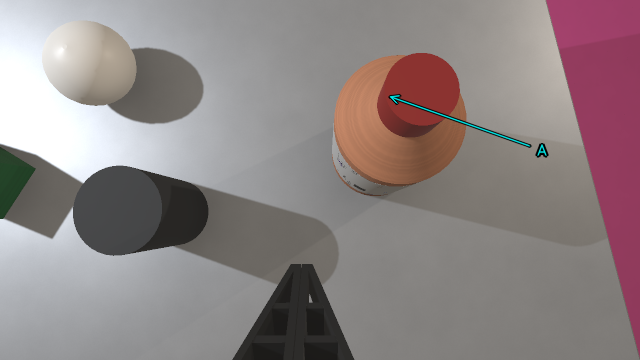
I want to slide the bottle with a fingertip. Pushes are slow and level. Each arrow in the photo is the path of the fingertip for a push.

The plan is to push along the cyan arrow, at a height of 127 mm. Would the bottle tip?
Yes.

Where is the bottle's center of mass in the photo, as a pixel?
(387, 136)
